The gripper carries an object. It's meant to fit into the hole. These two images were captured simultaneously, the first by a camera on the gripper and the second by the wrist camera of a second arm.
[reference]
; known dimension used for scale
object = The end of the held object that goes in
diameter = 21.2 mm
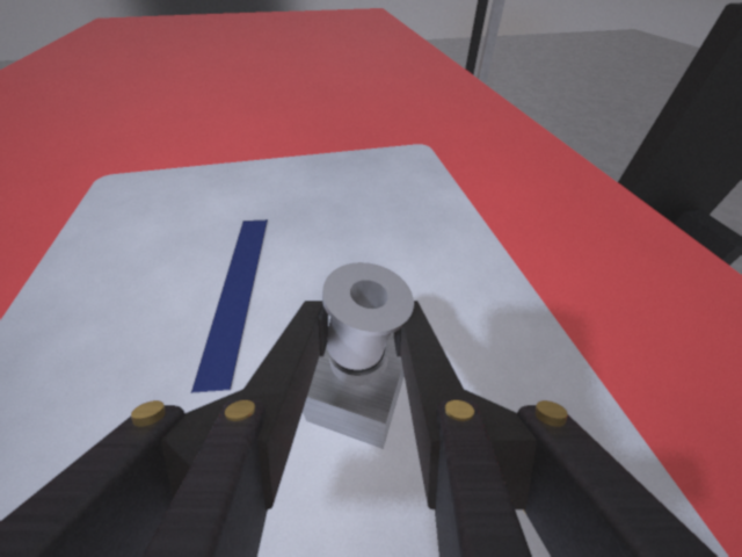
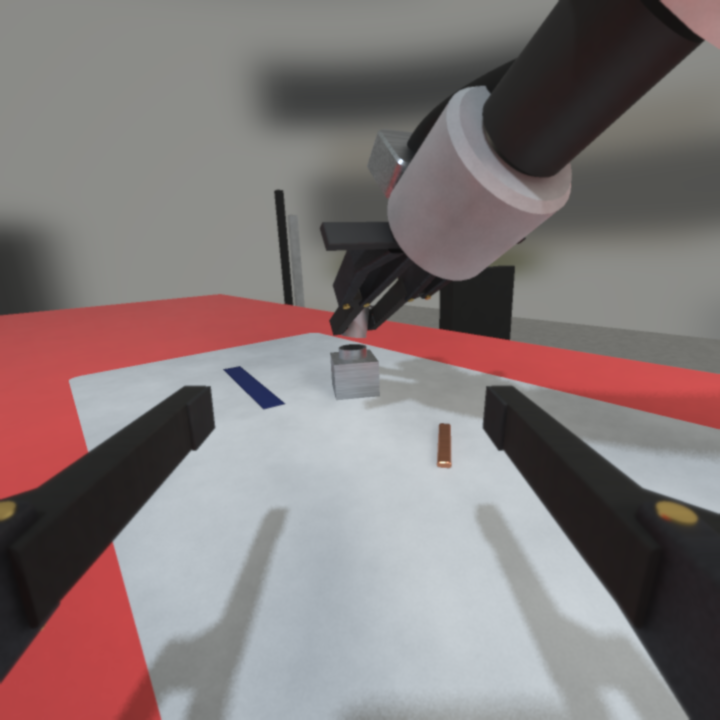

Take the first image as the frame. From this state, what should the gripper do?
Tilt the object's top 11 deg to the left, pivoting on its bottom. Move the object 1 mm to the right and 4 mm further from the camera. Then slide it straight in.

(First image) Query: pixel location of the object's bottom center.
[355, 343]

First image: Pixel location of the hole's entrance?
[358, 347]

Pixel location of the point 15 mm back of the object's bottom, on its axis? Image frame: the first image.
[362, 318]

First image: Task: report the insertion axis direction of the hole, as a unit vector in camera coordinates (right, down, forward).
[0.00, 0.68, 0.73]

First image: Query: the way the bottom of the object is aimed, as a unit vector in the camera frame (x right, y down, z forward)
[-0.19, 0.70, 0.69]

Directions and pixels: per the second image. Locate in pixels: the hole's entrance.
[352, 347]

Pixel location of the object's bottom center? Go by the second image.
[353, 336]

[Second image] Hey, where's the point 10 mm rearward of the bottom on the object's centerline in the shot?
[354, 324]

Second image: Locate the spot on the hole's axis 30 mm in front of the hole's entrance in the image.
[350, 312]

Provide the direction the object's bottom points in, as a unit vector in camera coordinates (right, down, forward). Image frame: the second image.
[-0.11, 0.98, 0.15]

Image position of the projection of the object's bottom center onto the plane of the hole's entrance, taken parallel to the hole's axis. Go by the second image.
[354, 348]

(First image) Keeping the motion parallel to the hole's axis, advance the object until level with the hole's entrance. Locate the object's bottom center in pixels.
[356, 357]
